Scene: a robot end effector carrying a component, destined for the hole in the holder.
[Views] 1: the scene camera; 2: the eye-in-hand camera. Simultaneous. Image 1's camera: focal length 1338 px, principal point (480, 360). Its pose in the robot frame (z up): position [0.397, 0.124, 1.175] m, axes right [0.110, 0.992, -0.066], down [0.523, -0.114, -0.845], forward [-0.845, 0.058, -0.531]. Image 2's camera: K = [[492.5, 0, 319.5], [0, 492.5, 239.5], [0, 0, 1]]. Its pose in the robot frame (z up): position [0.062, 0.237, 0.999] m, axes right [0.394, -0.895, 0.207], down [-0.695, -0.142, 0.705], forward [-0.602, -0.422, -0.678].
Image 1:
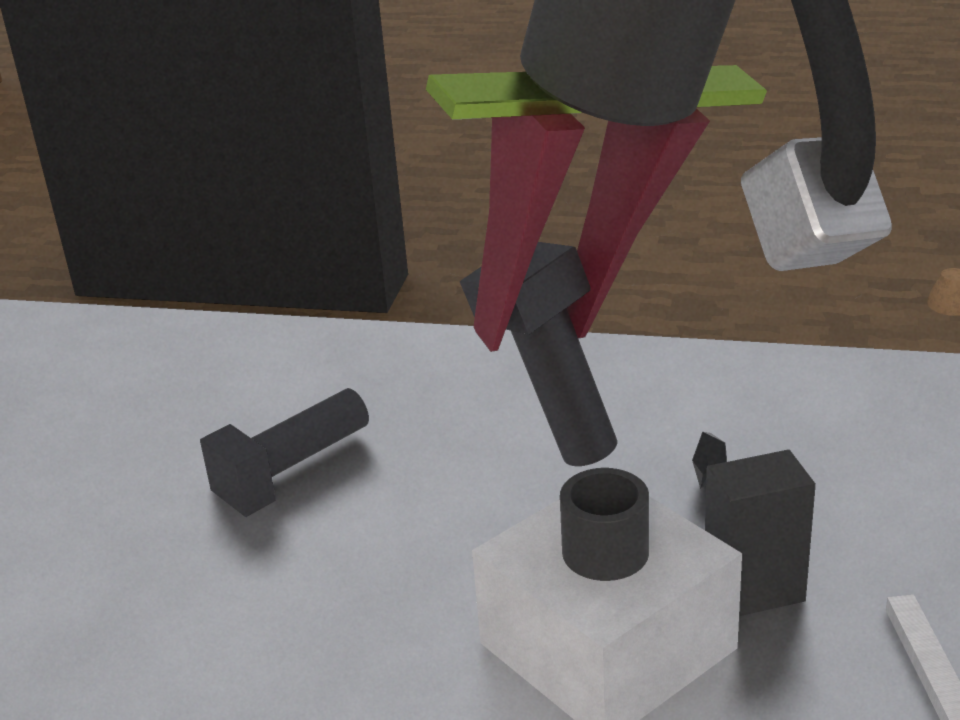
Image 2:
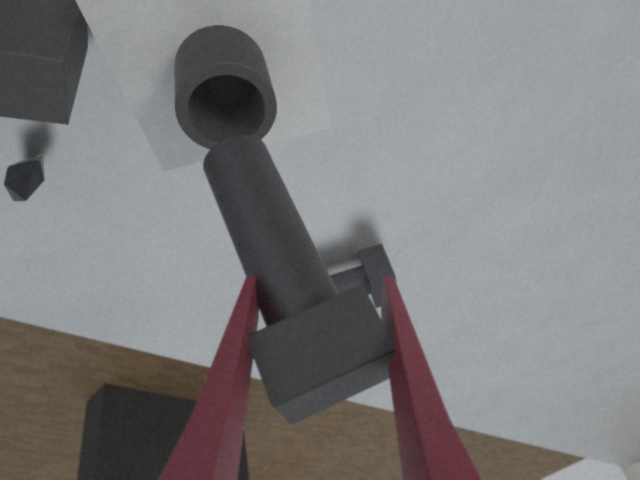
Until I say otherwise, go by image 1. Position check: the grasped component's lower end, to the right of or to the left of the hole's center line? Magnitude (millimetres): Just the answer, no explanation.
left, 5 mm
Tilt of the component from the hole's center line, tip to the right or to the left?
right
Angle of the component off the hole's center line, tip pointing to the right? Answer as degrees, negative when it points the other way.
+17
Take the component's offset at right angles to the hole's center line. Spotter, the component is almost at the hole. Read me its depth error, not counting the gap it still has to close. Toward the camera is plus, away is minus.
-7 mm
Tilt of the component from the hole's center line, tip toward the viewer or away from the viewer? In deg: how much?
toward, 5 degrees
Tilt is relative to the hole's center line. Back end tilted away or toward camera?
away
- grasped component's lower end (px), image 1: (590, 449)
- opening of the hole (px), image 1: (604, 493)
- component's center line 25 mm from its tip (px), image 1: (569, 397)
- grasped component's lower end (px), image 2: (235, 159)
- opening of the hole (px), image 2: (227, 110)
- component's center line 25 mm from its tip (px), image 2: (260, 215)
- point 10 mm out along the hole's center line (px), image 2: (229, 126)
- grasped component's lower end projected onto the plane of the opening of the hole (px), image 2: (231, 132)
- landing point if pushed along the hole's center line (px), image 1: (590, 482)
